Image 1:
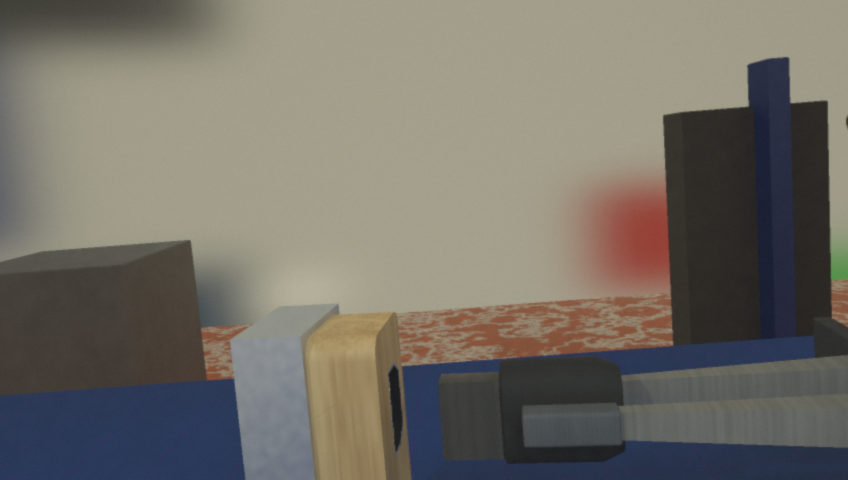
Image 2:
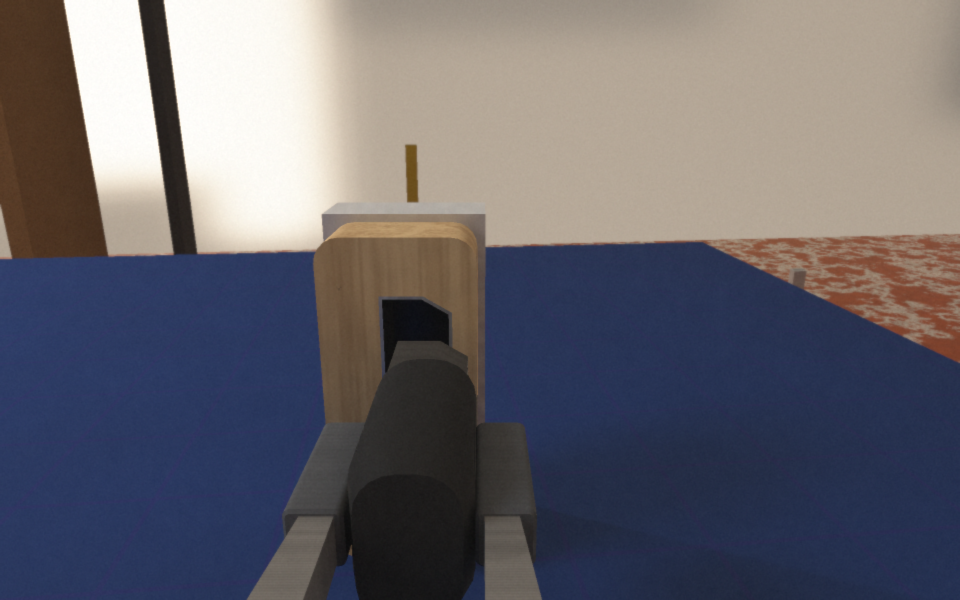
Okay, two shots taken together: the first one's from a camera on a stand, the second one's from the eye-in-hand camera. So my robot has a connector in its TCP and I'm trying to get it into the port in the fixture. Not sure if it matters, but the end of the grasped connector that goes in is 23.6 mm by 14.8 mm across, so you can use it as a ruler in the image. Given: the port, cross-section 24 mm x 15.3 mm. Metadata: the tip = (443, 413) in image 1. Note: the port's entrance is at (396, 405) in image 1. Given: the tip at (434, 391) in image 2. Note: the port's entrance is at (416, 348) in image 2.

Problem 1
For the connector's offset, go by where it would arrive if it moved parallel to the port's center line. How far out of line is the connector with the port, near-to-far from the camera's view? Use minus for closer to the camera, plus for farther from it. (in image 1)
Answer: +6.2 mm

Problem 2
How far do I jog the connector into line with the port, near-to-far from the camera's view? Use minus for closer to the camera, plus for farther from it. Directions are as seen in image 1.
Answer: -6.2 mm

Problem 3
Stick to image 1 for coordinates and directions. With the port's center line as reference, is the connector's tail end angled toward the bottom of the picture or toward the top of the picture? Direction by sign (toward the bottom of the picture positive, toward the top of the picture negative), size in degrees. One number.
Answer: 0.0
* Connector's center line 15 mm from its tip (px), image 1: (492, 411)
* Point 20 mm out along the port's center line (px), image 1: (462, 402)
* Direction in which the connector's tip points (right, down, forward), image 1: [-0.99, 0.06, 0.13]
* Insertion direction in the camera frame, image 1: [-0.99, 0.06, 0.13]
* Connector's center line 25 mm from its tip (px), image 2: (424, 450)
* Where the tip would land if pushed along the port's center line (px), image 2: (437, 367)
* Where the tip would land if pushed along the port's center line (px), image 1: (400, 414)
